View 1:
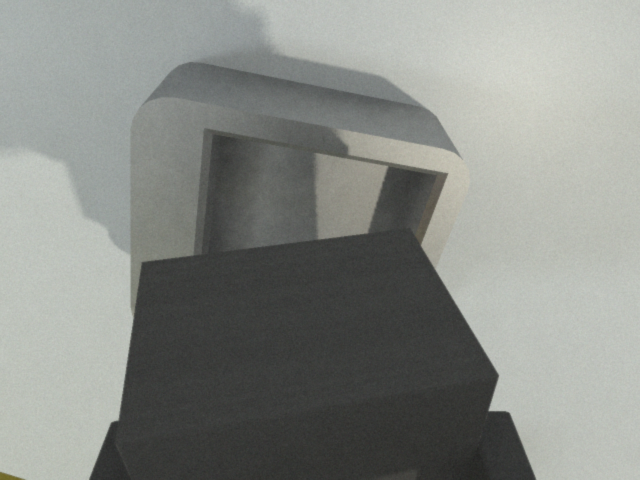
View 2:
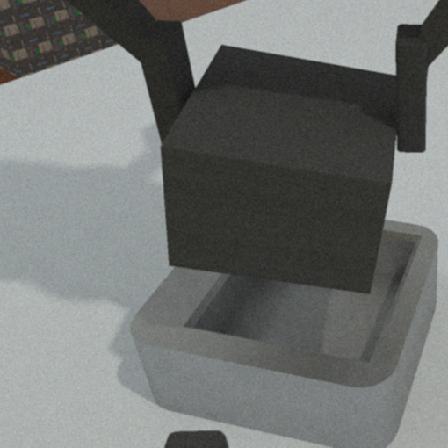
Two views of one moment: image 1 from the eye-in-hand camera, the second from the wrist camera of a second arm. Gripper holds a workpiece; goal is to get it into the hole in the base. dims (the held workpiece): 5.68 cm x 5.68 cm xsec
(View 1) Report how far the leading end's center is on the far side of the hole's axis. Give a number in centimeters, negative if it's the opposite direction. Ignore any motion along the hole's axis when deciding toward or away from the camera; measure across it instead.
0.5
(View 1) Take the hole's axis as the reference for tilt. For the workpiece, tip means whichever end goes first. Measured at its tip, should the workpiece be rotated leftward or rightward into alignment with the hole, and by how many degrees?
Rightward, 10°
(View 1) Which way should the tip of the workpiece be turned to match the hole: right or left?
Right
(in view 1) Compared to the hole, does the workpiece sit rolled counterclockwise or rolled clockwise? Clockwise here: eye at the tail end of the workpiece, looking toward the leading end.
counterclockwise
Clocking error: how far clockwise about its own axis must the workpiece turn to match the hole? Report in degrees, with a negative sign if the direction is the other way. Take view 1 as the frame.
13
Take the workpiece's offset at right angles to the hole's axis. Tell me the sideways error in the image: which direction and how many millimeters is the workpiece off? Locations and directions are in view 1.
Left, 4 mm
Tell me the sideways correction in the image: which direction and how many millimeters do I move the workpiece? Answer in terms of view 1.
Right, 4 mm
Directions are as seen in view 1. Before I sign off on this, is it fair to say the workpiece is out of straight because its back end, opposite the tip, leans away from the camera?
Yes
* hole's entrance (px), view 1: (306, 252)
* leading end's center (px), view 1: (287, 336)
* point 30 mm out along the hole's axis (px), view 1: (305, 323)
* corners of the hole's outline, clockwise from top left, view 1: (211, 137), (438, 178), (378, 339), (195, 313)
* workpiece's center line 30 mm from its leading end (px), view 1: (309, 448)
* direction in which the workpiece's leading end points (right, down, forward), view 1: [-0.19, -0.57, 0.80]
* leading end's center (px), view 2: (288, 217)
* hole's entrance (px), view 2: (312, 277)
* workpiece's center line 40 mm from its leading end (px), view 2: (297, 110)
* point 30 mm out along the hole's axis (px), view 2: (304, 208)
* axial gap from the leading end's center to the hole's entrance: 3.0 cm
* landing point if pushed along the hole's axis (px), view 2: (298, 285)
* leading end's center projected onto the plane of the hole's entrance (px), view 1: (291, 264)
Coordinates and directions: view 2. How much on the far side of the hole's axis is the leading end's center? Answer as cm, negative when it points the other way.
-0.3
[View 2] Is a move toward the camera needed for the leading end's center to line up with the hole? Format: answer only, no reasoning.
no
